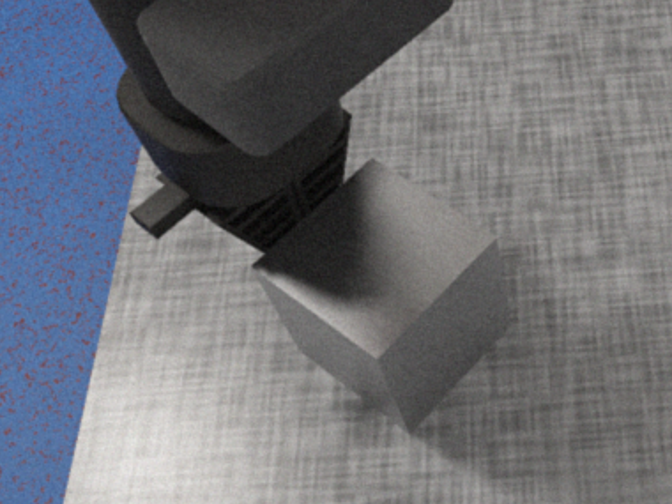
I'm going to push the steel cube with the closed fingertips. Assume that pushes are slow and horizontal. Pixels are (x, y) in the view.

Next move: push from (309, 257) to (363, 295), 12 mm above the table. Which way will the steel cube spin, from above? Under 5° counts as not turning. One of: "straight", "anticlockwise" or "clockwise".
straight
